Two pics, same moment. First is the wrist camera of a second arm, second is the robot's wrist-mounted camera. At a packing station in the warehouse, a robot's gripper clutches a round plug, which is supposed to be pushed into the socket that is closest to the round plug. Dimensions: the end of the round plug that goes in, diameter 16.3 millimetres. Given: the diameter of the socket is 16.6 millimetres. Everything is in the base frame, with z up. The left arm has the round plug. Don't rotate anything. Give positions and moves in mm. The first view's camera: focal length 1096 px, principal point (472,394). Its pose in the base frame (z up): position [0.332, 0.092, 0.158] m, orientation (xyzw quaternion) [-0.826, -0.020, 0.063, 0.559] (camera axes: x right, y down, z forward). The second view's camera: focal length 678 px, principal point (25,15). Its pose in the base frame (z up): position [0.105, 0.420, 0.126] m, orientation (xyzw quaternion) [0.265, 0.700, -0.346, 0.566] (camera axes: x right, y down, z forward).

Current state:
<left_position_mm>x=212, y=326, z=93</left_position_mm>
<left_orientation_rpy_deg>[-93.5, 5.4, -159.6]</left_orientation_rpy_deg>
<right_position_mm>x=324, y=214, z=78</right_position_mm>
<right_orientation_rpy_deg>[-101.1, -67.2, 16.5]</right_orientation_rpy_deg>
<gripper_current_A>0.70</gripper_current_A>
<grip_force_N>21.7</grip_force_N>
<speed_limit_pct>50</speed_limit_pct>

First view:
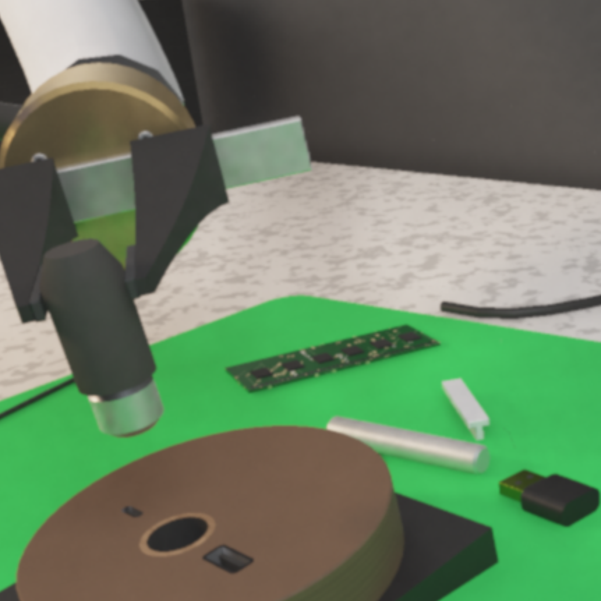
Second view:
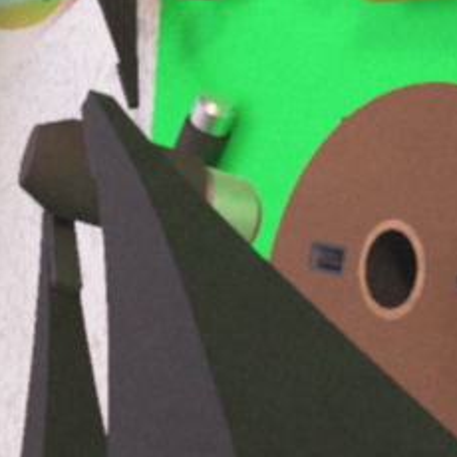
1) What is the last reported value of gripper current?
0.70 A
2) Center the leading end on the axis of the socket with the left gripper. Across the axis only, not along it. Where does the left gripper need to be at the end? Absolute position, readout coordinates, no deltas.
x=214, y=326, z=93
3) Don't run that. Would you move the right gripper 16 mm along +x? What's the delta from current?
x=16, y=0, z=0
